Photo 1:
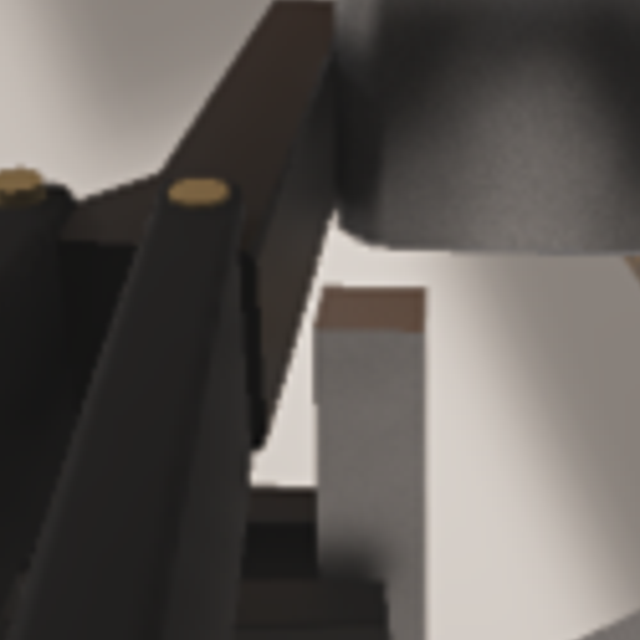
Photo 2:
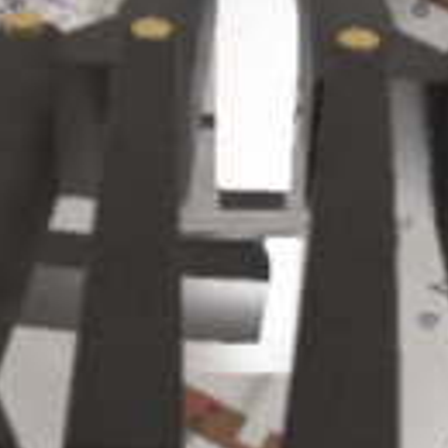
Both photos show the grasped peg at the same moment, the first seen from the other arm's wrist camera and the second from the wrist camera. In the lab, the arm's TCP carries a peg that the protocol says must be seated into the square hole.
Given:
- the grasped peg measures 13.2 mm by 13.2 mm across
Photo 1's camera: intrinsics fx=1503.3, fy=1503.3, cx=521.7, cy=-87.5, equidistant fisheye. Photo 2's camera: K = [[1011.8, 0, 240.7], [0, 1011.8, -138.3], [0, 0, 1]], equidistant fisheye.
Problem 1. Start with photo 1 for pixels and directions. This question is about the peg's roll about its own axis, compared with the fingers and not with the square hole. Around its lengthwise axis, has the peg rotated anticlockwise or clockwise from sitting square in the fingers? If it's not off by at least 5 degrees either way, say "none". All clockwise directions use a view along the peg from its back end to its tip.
none
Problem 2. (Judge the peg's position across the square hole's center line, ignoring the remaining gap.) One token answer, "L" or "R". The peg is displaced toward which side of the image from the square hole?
L
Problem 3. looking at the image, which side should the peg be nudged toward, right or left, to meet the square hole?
right
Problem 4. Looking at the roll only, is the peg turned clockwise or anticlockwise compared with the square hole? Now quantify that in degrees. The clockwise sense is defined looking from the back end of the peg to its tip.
clockwise, 2.3 degrees
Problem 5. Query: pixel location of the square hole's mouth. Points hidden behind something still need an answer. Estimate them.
(479, 194)
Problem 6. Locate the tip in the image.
(371, 307)
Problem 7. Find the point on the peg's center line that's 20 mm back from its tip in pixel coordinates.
(373, 451)
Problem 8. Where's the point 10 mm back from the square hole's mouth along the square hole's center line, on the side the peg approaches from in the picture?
(478, 273)
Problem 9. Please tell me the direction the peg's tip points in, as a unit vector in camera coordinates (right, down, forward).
[0.03, -0.99, -0.15]
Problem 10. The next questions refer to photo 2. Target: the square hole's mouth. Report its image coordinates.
(252, 189)
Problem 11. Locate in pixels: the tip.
(253, 167)
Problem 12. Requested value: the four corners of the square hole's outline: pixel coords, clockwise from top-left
(219, 169), (283, 170), (286, 209), (218, 209)
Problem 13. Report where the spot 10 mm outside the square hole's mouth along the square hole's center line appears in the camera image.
(253, 150)
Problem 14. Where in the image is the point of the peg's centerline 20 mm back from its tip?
(255, 78)
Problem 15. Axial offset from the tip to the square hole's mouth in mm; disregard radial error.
14.9 mm
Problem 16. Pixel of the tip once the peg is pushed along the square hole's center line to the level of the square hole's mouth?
(251, 227)
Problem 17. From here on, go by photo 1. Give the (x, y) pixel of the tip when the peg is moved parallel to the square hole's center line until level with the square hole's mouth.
(371, 191)
